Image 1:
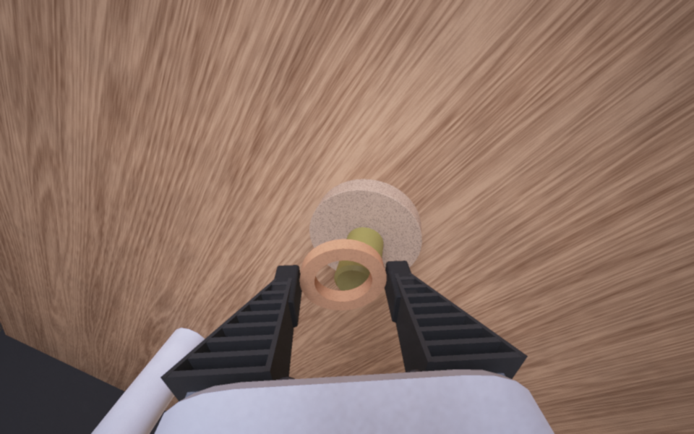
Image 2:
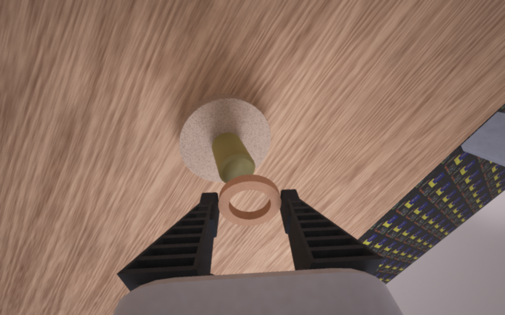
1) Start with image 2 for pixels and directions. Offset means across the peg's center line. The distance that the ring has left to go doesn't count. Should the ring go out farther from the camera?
No
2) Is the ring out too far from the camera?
Yes
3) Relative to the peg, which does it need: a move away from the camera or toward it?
toward
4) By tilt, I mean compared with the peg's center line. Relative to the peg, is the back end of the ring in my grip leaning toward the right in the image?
No
